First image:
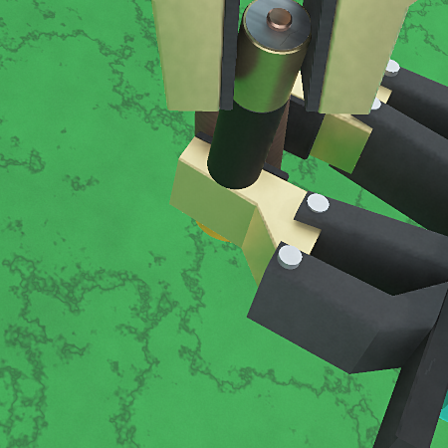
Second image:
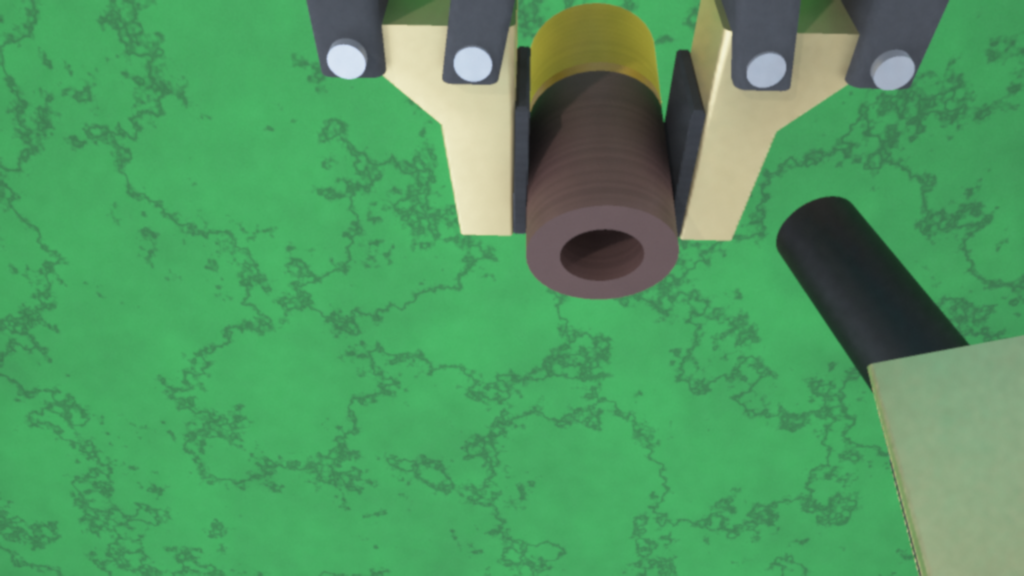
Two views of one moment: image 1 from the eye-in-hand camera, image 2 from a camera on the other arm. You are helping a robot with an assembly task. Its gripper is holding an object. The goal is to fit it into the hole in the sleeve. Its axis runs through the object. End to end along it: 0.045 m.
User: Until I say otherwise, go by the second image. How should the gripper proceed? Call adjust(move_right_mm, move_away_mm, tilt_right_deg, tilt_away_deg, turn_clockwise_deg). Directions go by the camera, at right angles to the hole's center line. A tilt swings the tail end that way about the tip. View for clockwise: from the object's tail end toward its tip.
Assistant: adjust(-27.3, 1.9, -15, 8, 0)
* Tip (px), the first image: (234, 165)
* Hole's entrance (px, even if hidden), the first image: (243, 83)
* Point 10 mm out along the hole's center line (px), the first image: (246, 45)
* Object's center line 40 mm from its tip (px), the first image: (273, 39)
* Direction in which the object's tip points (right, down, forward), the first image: [-0.11, 0.46, 0.88]
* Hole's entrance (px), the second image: (601, 256)
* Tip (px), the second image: (814, 228)
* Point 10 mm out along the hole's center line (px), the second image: (604, 316)
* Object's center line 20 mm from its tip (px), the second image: (899, 342)
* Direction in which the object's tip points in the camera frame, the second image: [-0.19, -0.67, 0.72]
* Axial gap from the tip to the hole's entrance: 2.2 mm
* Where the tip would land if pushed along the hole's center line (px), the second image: (811, 215)
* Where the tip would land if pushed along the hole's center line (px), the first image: (233, 173)
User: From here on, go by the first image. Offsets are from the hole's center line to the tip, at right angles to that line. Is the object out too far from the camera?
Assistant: No
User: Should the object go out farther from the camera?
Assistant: Yes
